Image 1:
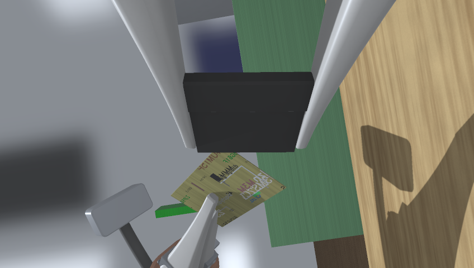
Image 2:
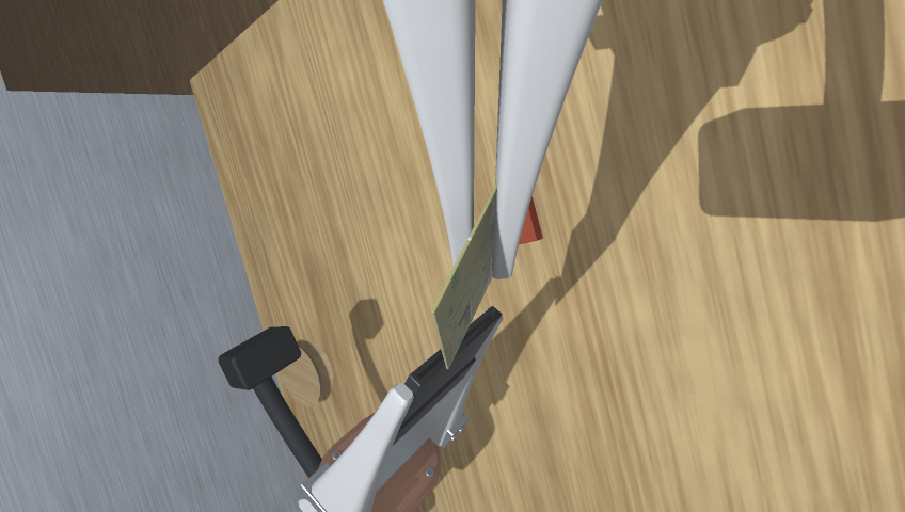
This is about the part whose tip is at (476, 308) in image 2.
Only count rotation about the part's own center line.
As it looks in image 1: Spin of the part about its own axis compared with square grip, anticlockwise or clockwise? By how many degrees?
26 deg anticlockwise
